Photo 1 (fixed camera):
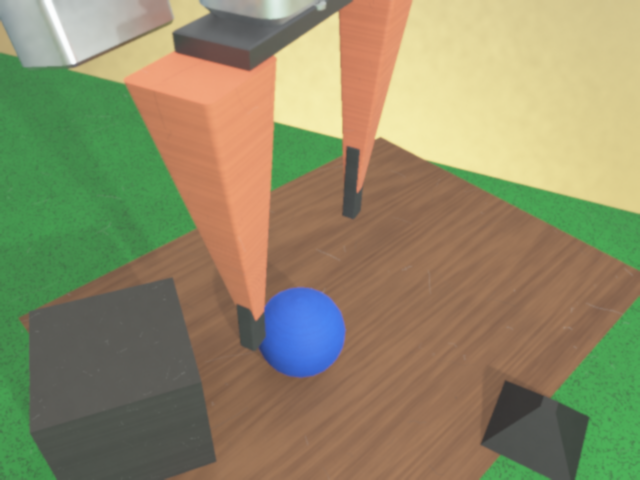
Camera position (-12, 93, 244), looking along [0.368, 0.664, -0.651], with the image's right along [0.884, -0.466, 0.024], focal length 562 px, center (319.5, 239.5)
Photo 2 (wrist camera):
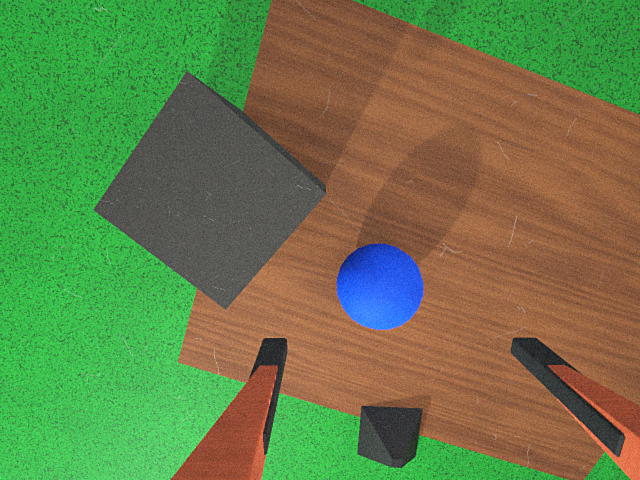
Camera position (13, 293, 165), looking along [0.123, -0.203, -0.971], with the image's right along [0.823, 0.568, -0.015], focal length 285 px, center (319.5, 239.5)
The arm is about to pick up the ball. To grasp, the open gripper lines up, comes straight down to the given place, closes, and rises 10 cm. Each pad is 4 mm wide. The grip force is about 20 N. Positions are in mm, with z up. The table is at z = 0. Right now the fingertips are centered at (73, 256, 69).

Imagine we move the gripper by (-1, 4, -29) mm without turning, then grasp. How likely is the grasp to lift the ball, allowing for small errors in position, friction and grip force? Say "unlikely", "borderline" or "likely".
unlikely

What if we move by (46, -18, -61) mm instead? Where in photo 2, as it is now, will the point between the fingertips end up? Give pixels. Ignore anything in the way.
(414, 345)
